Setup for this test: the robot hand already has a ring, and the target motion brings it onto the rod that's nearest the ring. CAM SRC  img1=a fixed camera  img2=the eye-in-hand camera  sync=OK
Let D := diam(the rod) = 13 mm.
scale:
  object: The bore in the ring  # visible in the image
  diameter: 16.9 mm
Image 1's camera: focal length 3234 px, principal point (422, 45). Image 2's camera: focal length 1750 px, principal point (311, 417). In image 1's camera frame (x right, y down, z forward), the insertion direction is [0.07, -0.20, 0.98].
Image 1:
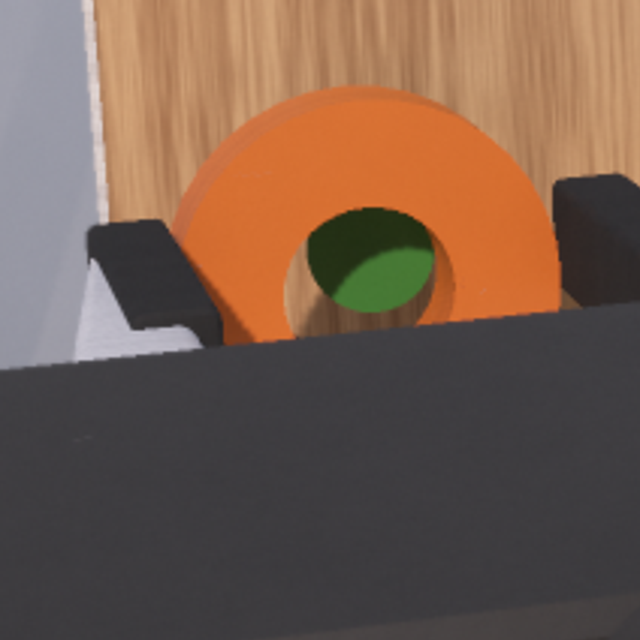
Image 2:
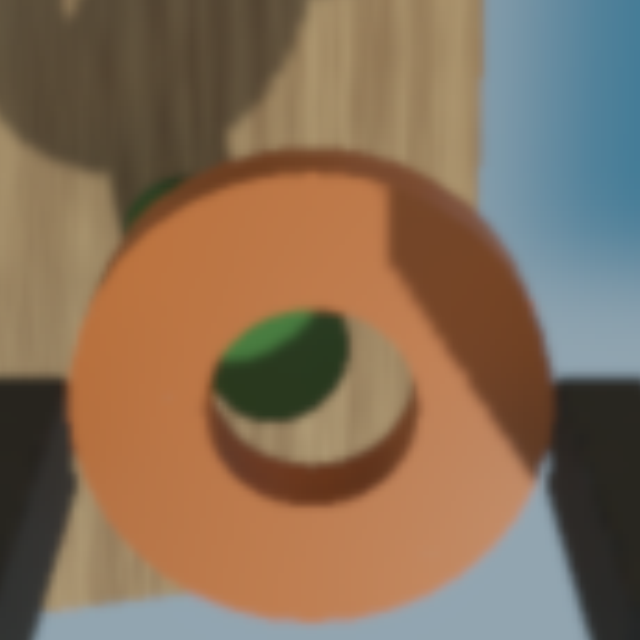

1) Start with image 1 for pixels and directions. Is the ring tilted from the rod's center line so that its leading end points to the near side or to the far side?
Far side
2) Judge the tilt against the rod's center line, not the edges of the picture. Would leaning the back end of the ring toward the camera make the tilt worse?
Yes
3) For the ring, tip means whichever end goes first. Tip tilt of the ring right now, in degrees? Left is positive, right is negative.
+14°
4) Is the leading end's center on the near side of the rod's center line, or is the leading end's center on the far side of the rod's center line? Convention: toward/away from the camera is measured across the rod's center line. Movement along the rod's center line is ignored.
Far side
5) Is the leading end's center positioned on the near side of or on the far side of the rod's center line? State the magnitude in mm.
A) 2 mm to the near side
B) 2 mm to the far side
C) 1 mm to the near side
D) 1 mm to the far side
D
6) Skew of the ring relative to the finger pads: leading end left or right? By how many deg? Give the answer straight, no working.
0 deg
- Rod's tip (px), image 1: (369, 250)
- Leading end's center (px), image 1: (353, 272)
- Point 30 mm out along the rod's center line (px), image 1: (341, 335)
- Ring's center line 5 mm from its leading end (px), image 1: (363, 284)
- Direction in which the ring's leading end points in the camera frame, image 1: [-0.20, -0.15, 0.97]
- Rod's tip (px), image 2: (279, 353)
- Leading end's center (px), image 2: (311, 370)
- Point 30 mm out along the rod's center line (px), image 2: (389, 488)
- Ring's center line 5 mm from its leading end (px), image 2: (311, 393)
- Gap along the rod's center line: 6 mm
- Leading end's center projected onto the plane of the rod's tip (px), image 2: (291, 346)
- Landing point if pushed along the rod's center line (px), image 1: (359, 256)
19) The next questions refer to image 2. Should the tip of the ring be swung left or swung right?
It should be swung left.
